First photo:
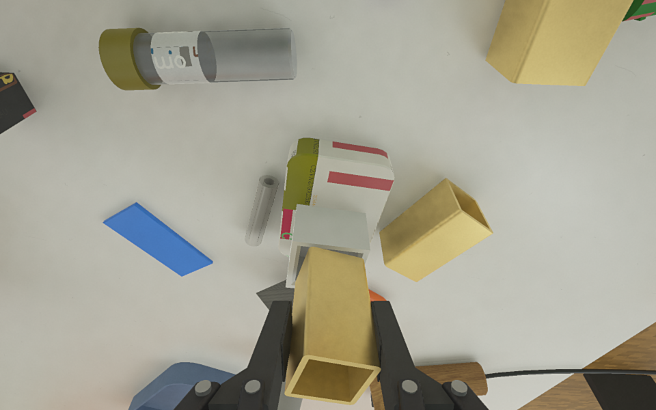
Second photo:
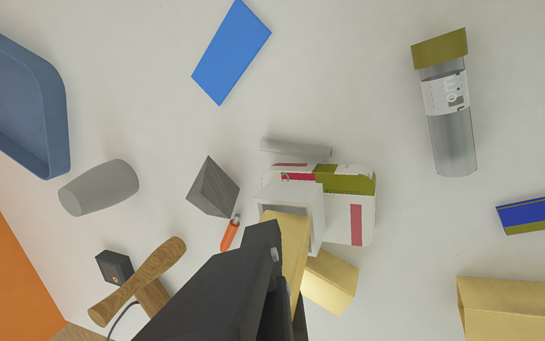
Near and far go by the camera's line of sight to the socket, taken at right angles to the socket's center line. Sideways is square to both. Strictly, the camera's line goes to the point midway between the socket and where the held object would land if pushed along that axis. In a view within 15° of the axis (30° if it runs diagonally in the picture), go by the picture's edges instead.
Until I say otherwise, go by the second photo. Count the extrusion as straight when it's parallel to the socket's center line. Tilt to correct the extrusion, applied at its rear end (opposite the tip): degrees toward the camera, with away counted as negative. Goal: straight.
-4°
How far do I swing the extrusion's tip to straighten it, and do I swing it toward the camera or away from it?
4°, toward the camera
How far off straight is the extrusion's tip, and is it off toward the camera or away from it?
4°, away from the camera
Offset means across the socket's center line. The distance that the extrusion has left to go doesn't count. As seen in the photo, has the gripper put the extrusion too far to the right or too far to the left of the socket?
It has put it too far to the right.
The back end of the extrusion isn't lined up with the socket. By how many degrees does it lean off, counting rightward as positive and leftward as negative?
+6°
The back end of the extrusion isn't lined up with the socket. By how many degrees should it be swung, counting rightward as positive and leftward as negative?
-6°
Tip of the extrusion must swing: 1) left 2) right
2
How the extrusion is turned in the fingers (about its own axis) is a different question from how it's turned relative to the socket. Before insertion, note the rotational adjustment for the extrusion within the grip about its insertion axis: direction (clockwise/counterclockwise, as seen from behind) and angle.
Counterclockwise, 19°
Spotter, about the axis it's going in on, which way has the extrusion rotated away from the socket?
Clockwise
